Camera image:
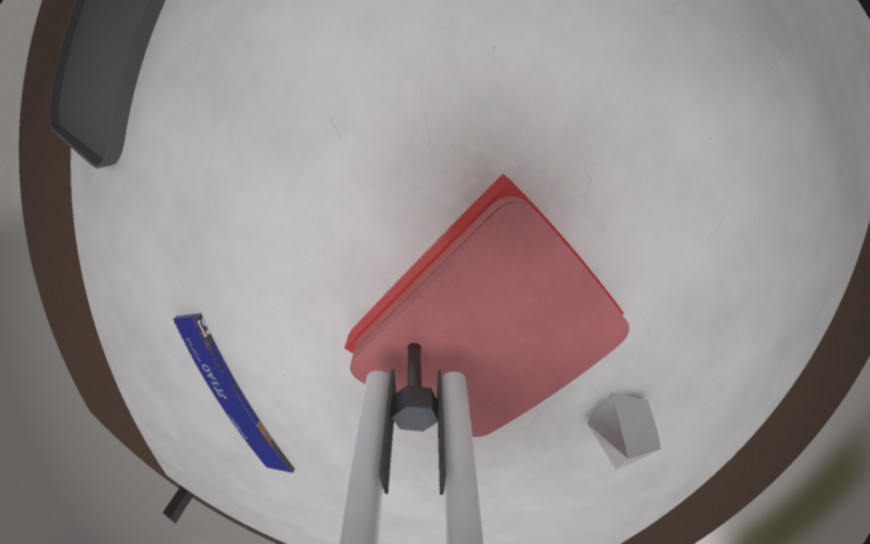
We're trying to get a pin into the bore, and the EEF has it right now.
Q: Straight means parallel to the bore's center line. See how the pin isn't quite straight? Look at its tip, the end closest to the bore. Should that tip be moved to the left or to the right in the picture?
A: Right
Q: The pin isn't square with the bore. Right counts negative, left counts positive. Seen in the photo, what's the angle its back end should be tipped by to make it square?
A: 2°
